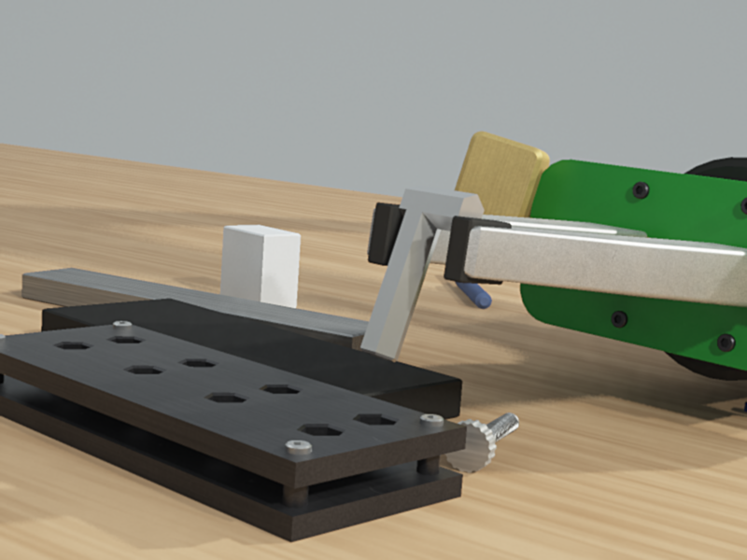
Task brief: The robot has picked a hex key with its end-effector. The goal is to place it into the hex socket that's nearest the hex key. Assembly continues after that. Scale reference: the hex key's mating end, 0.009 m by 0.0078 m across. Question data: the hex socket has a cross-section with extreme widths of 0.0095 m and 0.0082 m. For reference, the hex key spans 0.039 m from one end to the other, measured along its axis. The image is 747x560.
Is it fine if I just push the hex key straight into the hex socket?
Not yet. Tilt the hex key's tail end 14° left and 15° toward the camera, pivoting on its tip. Then slide it straight in.
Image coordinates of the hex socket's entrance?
[376, 419]
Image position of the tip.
[378, 356]
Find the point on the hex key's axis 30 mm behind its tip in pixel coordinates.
[421, 226]
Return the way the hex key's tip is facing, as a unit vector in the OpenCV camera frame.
[-0.32, 0.94, -0.11]
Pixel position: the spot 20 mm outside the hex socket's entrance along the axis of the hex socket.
[382, 329]
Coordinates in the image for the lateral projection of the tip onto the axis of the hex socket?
[380, 356]
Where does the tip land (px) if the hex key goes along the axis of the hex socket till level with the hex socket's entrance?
[373, 419]
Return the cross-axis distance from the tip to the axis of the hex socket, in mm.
1 mm
